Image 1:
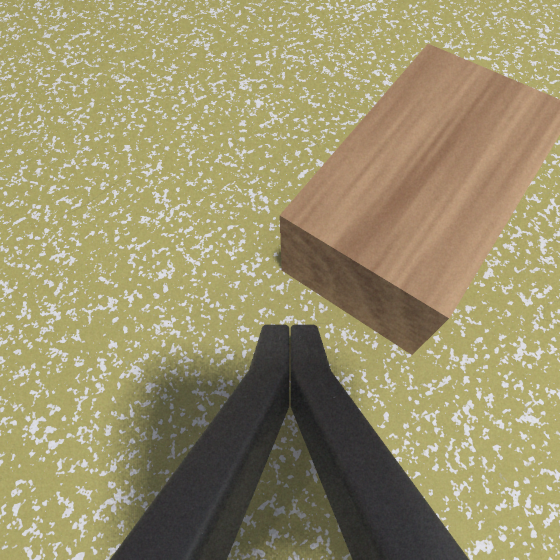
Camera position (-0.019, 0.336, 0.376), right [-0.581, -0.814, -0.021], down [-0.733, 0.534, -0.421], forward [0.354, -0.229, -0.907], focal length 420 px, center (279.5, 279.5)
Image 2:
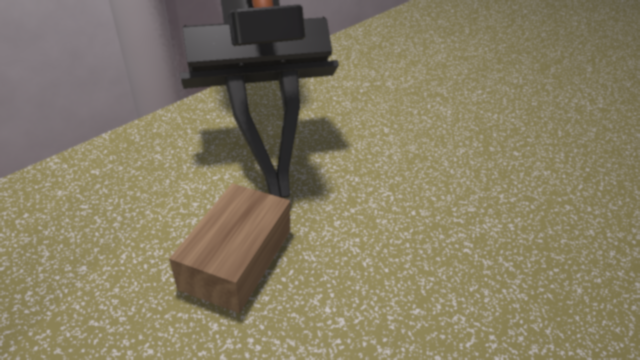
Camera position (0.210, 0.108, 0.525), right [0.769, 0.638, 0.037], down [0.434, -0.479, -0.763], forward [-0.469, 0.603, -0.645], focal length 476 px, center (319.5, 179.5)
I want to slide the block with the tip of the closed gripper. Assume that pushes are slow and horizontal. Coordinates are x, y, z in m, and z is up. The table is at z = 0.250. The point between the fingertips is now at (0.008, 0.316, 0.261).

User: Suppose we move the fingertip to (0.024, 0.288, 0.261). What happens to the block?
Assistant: It slides, and turns clockwise by about 5° (seen from above).

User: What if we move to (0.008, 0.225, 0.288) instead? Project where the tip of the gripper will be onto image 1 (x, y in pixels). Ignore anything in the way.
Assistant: (558, 127)
